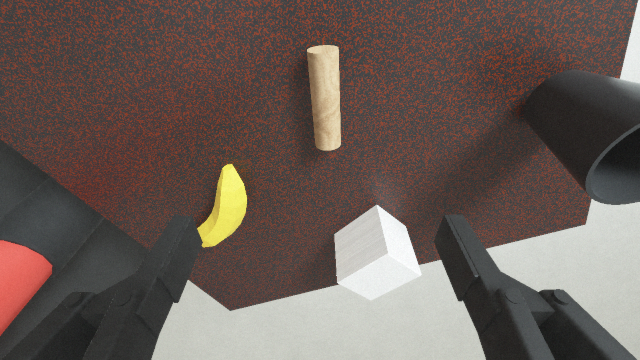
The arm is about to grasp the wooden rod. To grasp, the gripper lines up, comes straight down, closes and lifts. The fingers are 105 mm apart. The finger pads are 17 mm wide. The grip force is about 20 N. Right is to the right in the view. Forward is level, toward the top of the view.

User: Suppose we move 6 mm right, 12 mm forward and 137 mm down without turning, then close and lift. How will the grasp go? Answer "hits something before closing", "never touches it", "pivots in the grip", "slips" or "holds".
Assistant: holds

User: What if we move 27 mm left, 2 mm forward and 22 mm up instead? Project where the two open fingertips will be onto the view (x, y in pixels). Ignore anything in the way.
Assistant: (103, 272) and (387, 270)

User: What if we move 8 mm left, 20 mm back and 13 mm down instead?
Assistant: (202, 236) and (404, 235)

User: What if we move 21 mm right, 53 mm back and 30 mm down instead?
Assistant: (270, 248) and (433, 247)

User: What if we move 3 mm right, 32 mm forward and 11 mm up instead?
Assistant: (169, 191) and (484, 190)

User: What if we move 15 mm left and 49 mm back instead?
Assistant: (195, 289) and (387, 288)

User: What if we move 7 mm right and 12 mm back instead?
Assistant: (221, 246) and (447, 245)

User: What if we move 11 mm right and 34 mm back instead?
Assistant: (238, 273) and (442, 272)

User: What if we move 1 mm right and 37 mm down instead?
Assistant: (222, 177) and (416, 177)
